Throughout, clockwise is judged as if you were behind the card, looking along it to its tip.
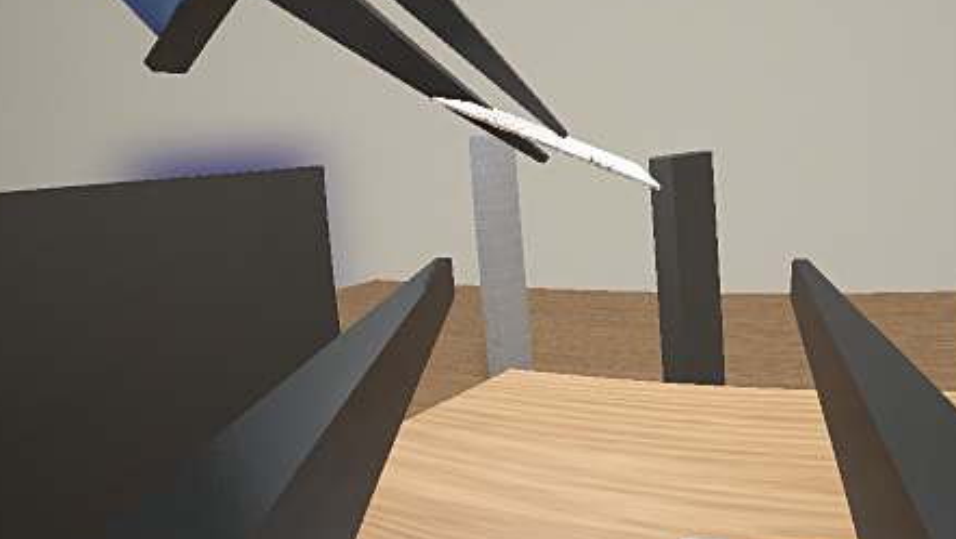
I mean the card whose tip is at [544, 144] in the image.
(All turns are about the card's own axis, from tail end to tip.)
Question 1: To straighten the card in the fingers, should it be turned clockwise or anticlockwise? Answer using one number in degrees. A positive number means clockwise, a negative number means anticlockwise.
-18
